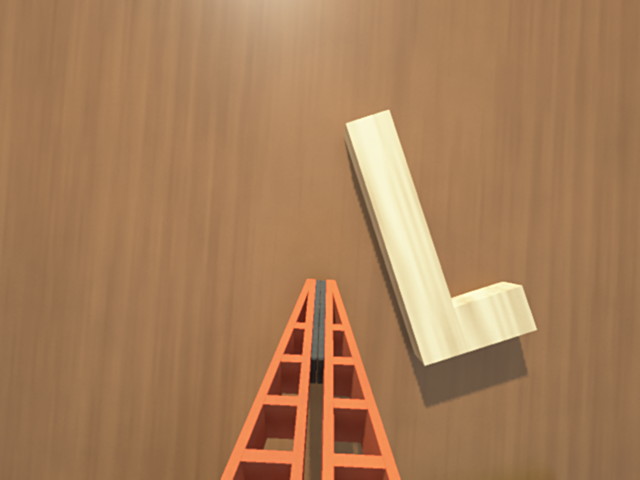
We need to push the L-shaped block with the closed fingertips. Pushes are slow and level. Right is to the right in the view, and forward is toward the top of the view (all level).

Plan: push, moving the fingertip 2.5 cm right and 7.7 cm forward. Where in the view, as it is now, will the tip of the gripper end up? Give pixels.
[375, 124]

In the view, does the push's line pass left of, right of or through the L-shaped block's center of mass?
Left of it

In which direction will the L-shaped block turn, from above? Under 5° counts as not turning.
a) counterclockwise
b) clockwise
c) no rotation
b

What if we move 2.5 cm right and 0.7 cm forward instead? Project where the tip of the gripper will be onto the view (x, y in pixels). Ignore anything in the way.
[375, 276]

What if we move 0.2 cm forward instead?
[320, 287]
